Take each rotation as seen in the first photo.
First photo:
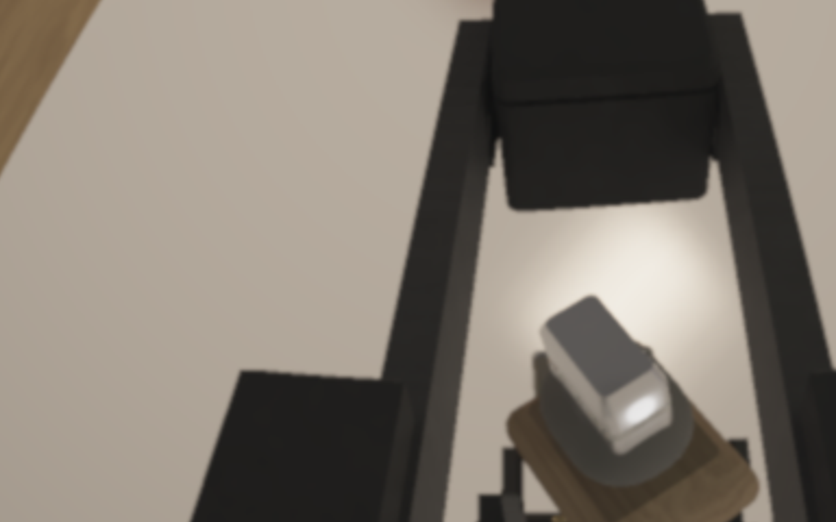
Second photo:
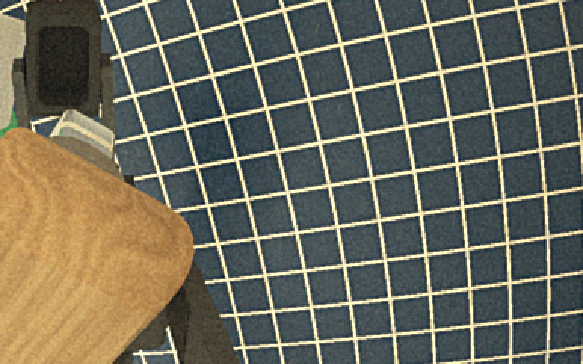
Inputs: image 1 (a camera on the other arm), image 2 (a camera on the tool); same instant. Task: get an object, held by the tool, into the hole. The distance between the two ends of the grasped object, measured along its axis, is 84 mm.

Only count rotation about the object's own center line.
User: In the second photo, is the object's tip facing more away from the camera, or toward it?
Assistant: away
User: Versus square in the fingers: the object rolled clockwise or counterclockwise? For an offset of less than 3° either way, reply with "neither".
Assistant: counterclockwise
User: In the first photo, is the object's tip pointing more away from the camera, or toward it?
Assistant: toward
